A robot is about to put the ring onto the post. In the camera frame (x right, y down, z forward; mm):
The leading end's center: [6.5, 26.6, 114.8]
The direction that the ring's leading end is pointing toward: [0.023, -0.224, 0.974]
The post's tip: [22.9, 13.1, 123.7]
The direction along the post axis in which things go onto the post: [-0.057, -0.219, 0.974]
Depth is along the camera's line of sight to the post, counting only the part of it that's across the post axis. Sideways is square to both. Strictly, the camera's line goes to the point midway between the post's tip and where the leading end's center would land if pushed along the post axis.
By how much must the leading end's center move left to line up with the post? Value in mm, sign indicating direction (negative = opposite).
-20

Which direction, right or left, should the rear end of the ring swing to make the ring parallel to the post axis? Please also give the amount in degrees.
right, 4°

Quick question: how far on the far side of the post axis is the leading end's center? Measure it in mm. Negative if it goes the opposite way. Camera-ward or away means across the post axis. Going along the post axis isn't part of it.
+3
